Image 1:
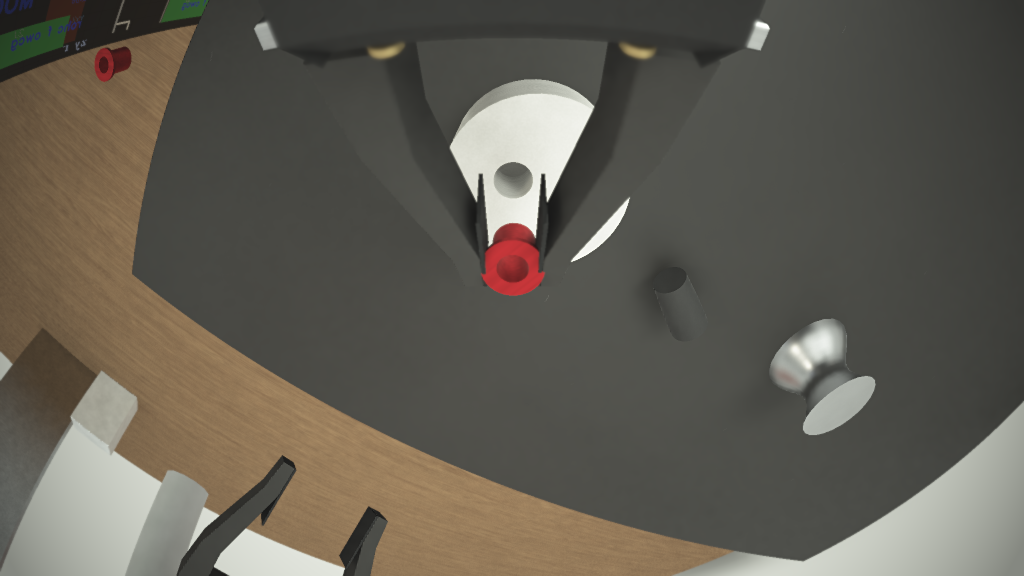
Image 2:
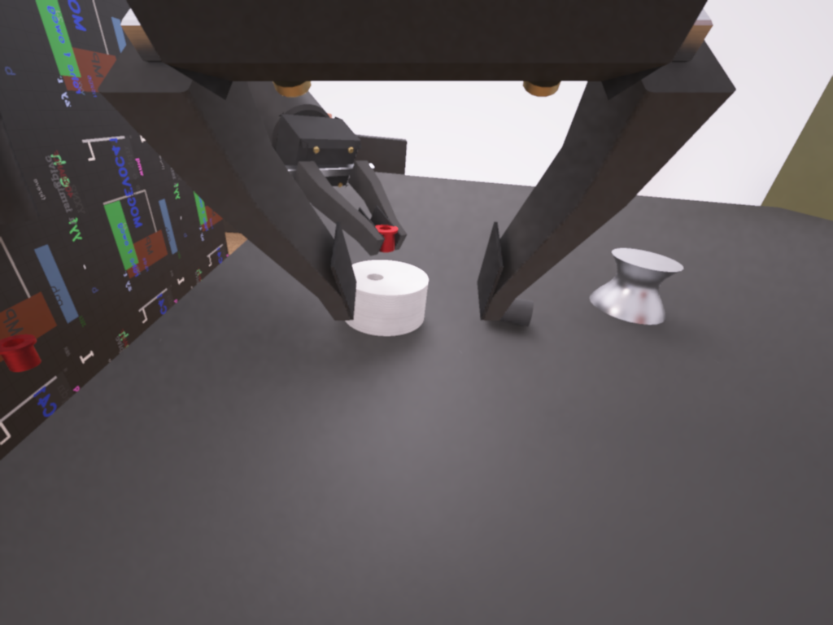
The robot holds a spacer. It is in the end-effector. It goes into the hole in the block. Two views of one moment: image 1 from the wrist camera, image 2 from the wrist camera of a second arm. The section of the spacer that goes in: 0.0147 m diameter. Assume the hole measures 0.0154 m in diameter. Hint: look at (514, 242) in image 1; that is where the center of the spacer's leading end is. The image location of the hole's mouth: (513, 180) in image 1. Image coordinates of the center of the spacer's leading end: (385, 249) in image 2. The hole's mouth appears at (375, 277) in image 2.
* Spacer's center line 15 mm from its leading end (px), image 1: (512, 264)
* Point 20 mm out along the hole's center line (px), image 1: (513, 201)
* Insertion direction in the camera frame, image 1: [0.00, -0.58, 0.81]
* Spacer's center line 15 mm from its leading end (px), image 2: (385, 231)
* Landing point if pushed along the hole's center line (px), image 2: (383, 281)
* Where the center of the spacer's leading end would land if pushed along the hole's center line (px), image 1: (513, 206)

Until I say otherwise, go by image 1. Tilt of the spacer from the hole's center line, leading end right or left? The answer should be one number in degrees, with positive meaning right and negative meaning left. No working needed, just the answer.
1.7

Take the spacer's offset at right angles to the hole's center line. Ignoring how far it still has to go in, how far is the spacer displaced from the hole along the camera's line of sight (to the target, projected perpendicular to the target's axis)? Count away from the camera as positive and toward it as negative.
+11 mm

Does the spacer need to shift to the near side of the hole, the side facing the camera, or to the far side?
near
